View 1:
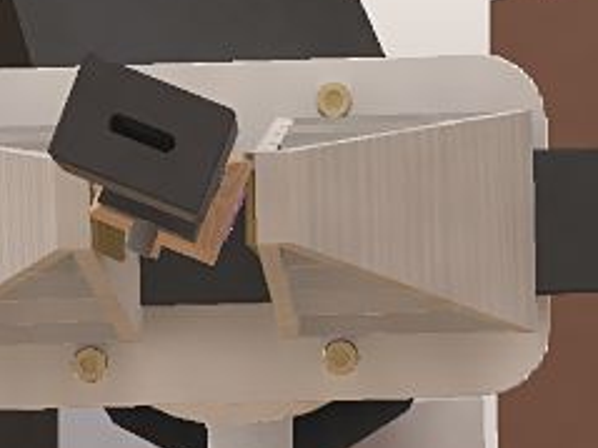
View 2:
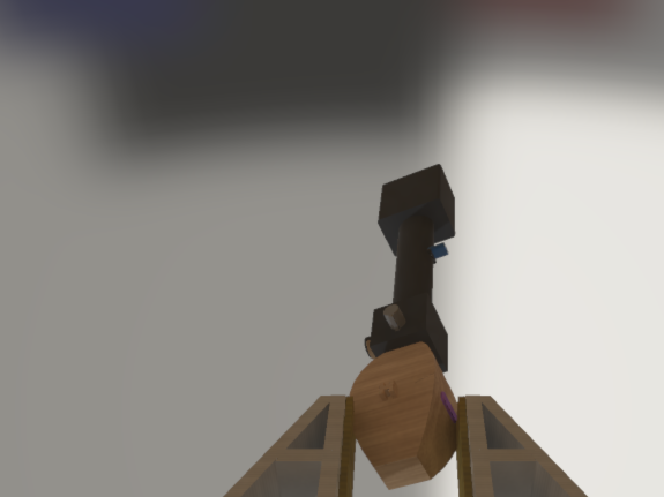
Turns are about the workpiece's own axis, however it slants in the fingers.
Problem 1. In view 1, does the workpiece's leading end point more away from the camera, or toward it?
Toward
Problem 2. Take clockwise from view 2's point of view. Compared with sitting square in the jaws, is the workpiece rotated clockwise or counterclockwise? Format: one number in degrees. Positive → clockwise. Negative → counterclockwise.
-23
